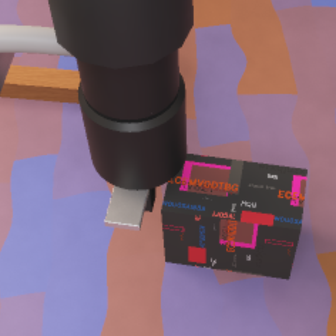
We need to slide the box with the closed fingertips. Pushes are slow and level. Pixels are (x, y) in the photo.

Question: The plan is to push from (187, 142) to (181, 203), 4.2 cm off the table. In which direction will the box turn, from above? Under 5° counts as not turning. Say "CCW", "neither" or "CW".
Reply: CCW
